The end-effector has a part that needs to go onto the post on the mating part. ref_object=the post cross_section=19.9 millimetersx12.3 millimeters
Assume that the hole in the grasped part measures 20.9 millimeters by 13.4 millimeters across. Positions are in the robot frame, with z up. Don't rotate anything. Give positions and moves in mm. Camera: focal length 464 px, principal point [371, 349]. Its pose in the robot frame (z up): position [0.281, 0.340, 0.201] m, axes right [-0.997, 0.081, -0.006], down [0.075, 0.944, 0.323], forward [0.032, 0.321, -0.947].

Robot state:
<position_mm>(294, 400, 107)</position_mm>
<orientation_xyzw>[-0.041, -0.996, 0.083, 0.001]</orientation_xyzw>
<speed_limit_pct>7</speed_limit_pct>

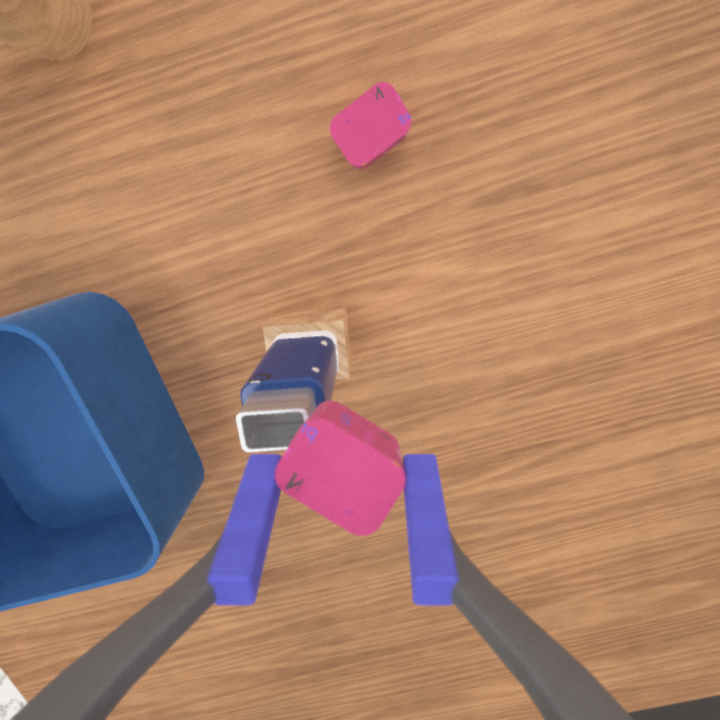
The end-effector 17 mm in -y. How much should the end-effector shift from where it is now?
(0, -17, 0)
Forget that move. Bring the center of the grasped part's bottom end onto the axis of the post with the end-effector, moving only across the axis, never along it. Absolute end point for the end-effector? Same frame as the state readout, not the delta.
(315, 395, 107)
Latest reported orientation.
[-0.041, -0.996, 0.083, 0.001]
